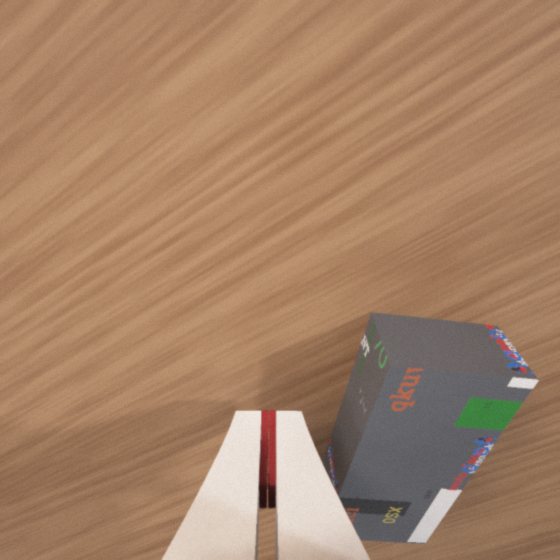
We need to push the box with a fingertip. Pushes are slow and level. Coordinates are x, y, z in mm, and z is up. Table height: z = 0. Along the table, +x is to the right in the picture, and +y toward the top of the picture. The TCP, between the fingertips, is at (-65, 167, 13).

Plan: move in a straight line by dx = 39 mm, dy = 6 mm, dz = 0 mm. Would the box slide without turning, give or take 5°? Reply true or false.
false

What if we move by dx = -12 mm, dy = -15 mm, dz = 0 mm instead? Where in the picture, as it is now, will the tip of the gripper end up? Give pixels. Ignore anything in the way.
(231, 454)

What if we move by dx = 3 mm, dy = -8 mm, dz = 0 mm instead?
(280, 438)
